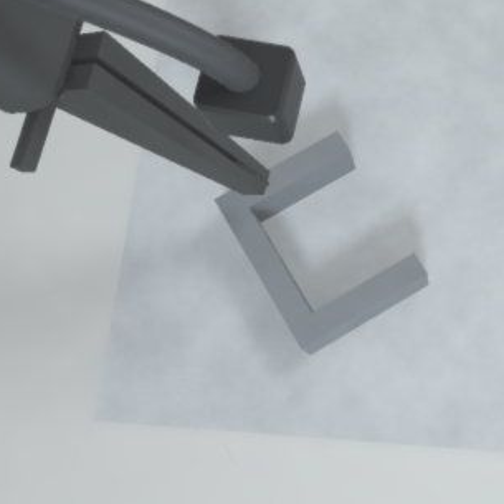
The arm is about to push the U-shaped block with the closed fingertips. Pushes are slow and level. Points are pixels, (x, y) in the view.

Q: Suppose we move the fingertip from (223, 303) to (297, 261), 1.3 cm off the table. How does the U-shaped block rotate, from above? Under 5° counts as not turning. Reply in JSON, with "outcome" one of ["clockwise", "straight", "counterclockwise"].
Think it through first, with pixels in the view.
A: In the view, it goes mostly right.
The center of mass is at (308, 252).
The push's line passes through the center of mass.
Pushing right, through the center of mass, slides it with almost no turn.
Answer: {"outcome": "straight"}
